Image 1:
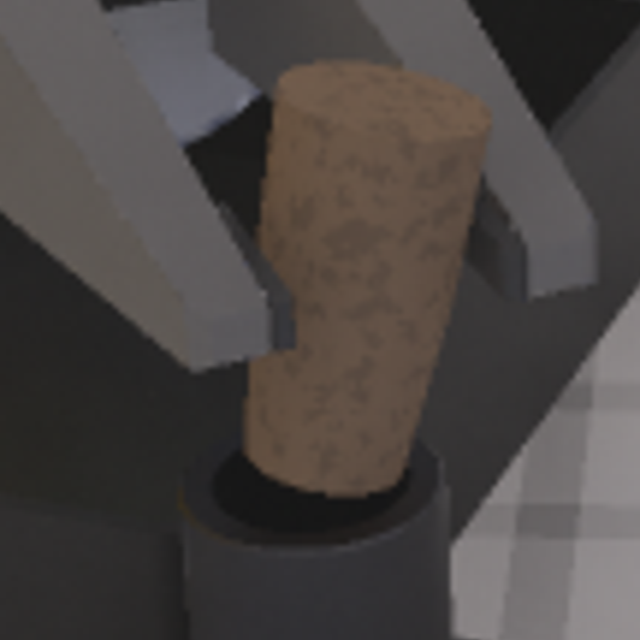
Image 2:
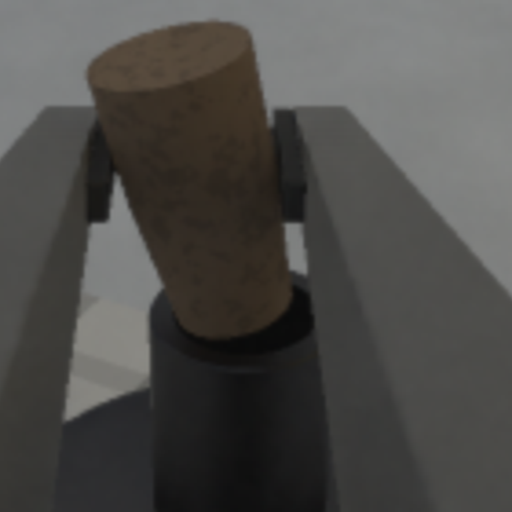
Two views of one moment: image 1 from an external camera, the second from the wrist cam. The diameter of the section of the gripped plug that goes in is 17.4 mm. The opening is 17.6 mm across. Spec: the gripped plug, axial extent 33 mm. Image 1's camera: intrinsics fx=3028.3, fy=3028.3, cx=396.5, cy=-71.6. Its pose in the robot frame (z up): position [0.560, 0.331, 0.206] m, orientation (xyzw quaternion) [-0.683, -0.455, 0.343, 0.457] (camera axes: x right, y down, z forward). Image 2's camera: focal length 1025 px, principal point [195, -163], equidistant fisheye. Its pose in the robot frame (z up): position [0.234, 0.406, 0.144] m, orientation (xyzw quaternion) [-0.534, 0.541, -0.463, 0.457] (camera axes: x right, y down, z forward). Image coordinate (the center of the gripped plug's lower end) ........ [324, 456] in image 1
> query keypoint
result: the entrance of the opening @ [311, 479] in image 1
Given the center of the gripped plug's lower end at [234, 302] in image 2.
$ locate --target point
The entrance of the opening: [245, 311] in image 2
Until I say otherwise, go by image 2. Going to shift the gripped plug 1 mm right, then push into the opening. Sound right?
Not yet. Tilt the gripped plug's rear end 13° right, pivoting on its lower end. Then make that move, and guide it straight in.
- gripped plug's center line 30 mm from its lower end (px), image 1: [378, 137]
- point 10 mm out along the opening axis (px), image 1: [303, 378]
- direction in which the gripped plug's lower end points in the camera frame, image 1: [-0.16, 0.95, 0.27]
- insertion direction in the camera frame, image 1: [0.05, 0.94, 0.35]
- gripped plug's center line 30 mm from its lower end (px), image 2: [175, 82]
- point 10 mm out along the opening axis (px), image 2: [247, 243]
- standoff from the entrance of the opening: 2 mm
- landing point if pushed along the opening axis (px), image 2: [233, 314]
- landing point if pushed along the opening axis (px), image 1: [325, 473]
